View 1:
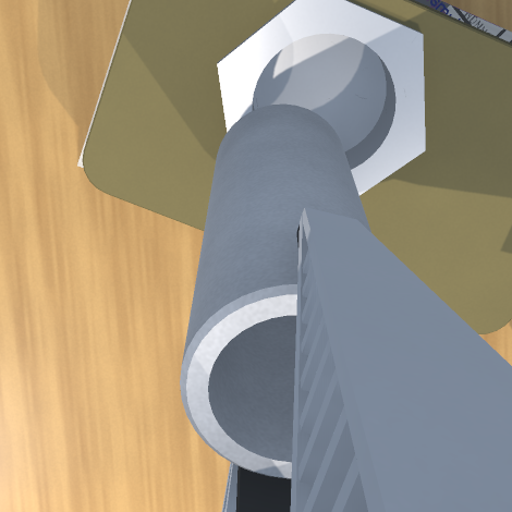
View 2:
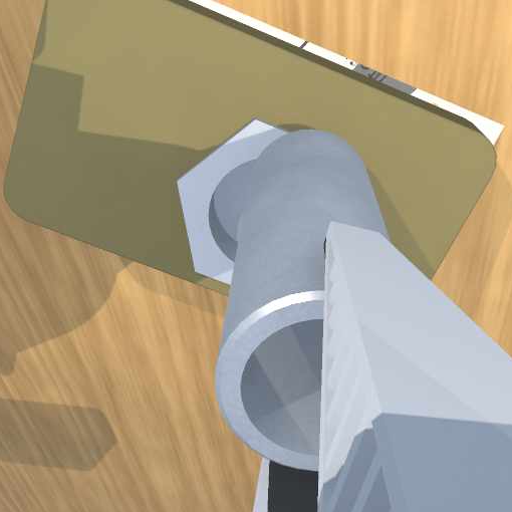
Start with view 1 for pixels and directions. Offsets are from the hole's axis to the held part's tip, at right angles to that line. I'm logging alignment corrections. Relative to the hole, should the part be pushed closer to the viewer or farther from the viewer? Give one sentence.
It should be pushed closer to the viewer.
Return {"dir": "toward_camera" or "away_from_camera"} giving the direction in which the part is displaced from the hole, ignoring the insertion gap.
{"dir": "away_from_camera"}
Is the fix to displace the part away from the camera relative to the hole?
No
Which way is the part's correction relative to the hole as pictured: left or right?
Right
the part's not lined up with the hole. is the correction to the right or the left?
to the right
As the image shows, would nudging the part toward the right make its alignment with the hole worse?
No
